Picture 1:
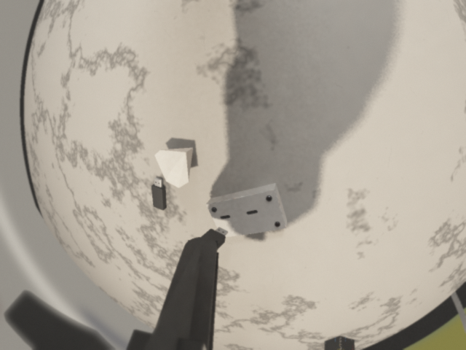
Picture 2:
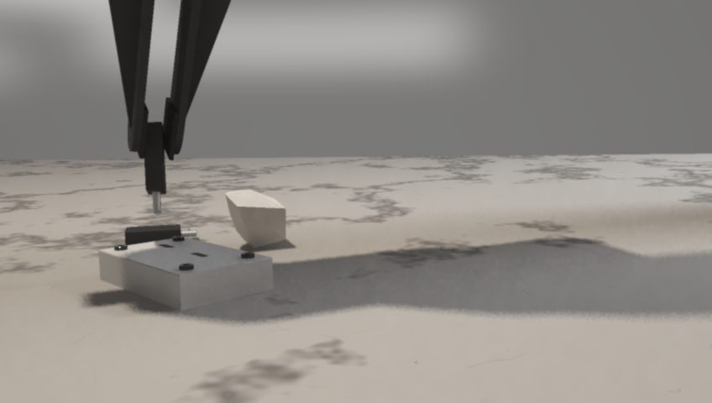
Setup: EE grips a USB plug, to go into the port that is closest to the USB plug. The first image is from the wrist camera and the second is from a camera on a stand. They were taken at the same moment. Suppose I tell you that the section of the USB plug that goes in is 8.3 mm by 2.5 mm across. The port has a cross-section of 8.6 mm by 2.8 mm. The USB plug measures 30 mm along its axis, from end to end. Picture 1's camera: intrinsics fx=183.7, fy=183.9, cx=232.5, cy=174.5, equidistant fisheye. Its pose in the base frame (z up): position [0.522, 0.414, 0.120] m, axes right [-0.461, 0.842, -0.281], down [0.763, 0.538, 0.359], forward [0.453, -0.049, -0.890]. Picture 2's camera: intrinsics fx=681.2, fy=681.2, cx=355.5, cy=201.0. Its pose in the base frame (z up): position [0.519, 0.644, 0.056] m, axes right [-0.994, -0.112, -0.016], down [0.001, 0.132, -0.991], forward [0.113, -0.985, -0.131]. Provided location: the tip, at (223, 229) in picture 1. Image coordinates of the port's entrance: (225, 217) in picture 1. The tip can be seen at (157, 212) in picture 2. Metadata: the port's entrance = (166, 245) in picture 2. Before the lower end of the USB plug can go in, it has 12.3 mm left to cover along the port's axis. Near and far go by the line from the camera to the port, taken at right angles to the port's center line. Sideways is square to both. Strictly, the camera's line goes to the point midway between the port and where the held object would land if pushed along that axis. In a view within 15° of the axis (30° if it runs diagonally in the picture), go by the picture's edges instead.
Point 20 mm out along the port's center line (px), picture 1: (215, 233)
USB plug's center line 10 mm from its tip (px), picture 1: (215, 237)
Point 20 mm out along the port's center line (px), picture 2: (163, 189)
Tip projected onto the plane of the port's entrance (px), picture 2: (159, 247)
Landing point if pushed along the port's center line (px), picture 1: (228, 220)

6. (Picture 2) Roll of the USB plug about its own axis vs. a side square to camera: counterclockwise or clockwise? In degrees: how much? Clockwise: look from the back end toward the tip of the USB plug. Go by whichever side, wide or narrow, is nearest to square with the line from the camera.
Clockwise, 2°

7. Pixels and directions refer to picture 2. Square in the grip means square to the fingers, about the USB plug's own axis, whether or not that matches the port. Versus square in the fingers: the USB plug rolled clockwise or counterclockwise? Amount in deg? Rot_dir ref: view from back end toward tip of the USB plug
Clockwise, 12°

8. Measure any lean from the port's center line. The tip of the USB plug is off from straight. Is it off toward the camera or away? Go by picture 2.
toward

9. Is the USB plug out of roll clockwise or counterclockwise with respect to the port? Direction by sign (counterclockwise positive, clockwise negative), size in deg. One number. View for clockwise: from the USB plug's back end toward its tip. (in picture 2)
-30

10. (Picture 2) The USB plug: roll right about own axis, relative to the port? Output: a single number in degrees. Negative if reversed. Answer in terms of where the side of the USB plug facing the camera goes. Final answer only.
-30

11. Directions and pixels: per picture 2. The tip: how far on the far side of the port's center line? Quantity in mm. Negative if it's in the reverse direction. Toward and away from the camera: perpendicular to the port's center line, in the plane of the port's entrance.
-2.9
